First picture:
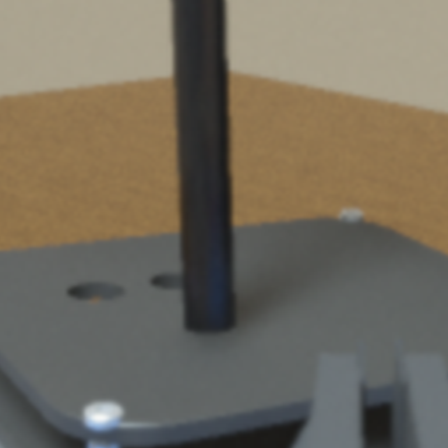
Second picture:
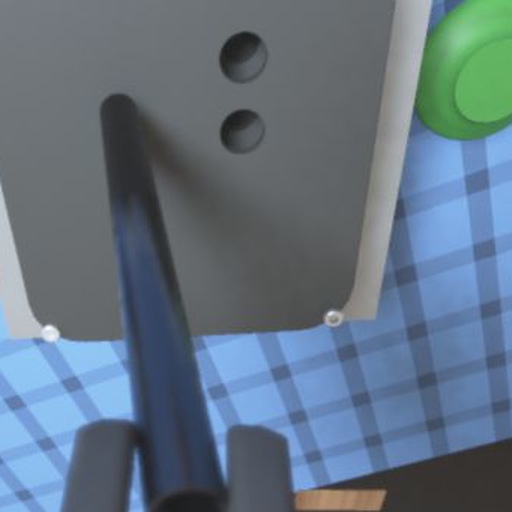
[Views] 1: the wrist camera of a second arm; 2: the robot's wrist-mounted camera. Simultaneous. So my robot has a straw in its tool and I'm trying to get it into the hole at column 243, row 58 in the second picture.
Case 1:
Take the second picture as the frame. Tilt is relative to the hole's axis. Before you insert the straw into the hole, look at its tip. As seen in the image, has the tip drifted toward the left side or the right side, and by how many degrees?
The left side, 6 degrees

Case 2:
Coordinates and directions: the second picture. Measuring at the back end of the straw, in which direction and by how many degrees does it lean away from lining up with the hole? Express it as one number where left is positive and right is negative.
-6°
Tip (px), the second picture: (118, 113)

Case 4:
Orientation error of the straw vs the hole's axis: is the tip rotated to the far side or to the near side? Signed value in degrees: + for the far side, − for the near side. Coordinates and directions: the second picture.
0
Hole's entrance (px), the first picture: (96, 291)
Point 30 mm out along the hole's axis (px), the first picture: (93, 149)
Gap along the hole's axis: 1.4 mm
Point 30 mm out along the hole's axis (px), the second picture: (256, 99)
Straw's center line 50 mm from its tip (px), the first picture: (200, 61)

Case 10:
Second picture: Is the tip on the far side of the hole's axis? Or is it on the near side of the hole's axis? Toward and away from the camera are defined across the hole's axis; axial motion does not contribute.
Far side

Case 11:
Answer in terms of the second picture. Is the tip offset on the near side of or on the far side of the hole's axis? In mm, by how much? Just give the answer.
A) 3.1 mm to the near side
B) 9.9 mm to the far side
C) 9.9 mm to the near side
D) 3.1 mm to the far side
B
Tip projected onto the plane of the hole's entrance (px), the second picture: (119, 111)
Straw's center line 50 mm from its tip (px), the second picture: (133, 197)
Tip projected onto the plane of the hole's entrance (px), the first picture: (209, 333)
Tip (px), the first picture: (210, 326)

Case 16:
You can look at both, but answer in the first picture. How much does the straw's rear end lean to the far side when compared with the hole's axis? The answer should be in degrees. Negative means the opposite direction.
5
